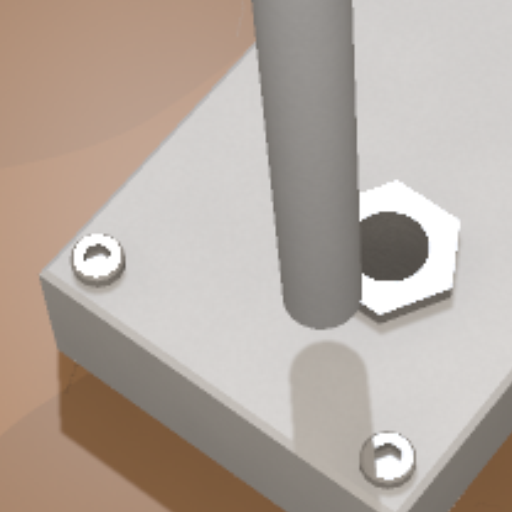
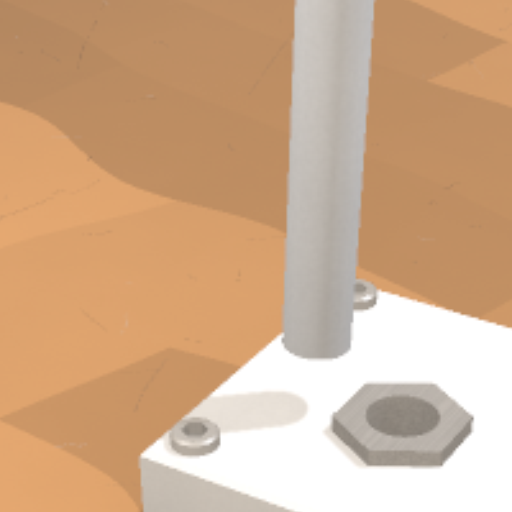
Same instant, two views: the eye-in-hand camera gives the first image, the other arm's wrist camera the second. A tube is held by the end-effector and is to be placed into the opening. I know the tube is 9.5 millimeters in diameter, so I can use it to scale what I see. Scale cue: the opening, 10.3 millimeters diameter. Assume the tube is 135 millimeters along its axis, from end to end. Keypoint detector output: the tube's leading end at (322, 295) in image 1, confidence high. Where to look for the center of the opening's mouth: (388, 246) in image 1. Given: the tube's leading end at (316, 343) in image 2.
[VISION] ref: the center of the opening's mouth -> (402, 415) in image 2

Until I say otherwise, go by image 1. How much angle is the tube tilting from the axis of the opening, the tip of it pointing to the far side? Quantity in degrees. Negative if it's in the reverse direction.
-2
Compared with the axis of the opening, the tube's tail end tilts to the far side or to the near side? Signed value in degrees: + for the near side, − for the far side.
-2
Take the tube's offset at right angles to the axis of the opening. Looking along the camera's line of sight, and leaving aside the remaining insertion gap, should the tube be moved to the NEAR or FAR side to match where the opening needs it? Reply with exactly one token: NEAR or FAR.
FAR
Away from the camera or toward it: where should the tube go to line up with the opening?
Away from it
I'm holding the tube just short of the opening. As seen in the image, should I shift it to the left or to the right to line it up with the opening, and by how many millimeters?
To the right, 7.8 mm
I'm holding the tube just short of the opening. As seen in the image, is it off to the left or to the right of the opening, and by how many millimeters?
To the left, 7.8 mm
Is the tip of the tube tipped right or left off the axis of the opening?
Right
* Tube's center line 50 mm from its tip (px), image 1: (303, 22)
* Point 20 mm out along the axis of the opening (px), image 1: (395, 158)
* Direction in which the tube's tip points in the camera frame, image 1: [0.07, 0.43, 0.90]
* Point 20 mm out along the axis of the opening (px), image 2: (409, 286)
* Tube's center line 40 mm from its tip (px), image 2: (331, 54)
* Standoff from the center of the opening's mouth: 7.2 mm
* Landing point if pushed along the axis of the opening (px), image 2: (316, 387)
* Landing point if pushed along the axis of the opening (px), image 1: (321, 323)
